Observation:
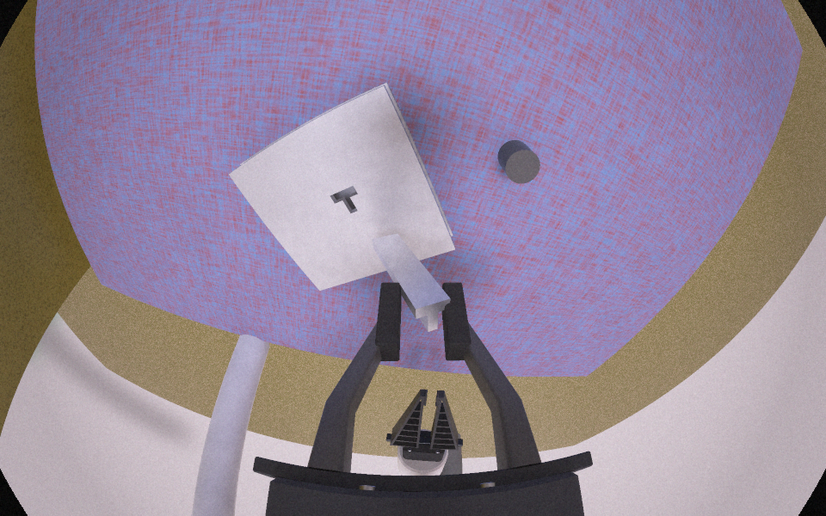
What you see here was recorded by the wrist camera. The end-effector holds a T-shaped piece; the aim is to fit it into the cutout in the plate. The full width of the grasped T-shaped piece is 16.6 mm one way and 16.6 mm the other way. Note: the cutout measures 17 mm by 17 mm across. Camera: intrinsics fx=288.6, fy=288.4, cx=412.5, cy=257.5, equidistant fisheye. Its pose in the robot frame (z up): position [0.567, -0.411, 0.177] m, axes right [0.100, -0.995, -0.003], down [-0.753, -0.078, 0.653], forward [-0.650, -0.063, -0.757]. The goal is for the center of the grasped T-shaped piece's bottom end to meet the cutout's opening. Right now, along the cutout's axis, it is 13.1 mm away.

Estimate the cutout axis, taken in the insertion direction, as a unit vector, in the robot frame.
[0.00, 0.00, -1.00]

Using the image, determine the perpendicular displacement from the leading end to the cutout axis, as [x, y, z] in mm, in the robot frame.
[24.1, 26.1, 0.0]

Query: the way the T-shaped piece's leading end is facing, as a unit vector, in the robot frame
[-0.19, 0.36, -0.91]

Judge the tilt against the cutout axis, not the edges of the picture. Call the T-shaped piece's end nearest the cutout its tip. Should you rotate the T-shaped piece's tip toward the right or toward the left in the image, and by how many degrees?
Toward the right, 18.7°

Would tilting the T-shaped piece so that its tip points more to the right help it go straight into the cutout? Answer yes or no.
yes

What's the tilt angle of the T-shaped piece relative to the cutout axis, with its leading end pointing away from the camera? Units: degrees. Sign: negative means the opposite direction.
15.7

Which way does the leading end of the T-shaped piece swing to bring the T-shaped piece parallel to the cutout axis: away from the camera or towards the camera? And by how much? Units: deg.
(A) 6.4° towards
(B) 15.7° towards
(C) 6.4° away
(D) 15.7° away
B

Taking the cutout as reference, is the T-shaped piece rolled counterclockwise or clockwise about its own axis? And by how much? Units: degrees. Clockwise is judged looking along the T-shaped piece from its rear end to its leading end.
clockwise, 22.3°

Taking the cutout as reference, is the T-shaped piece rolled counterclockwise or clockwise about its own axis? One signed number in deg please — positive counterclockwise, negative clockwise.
-22.3

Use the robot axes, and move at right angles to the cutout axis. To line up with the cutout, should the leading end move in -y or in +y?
+y

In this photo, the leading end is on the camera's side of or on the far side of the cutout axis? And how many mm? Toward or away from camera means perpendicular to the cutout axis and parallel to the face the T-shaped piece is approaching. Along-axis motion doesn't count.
far side, 18.9 mm
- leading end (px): [385, 247]
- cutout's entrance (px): [347, 201]
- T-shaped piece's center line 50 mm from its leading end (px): [416, 293]
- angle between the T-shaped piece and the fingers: 24.2°
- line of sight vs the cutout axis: 31.9°
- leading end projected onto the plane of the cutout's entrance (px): [387, 235]
